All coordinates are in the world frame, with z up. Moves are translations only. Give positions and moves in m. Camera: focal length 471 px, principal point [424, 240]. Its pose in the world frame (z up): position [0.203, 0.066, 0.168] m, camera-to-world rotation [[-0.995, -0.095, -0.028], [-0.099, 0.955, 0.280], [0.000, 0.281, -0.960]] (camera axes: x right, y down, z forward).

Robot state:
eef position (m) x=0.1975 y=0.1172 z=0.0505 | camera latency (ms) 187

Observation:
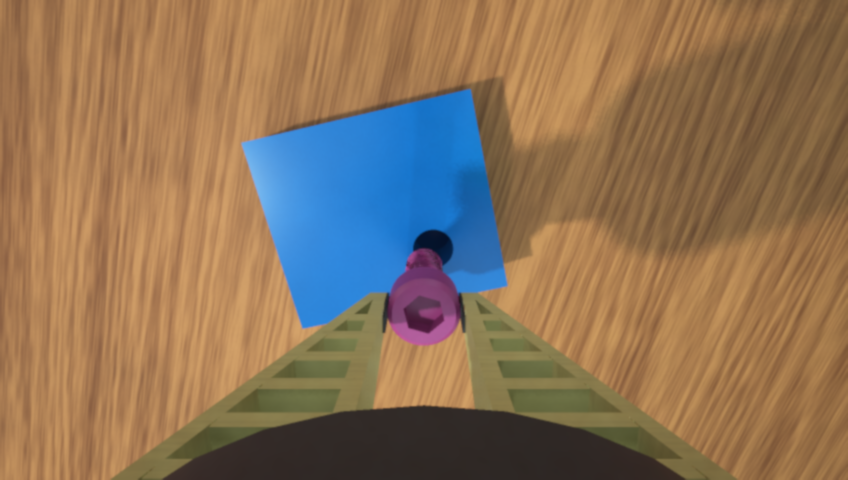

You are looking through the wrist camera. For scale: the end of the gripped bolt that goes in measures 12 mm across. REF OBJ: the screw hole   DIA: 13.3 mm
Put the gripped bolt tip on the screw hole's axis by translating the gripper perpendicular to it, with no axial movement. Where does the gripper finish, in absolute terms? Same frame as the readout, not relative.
x=0.1950 y=0.1118 z=0.0505
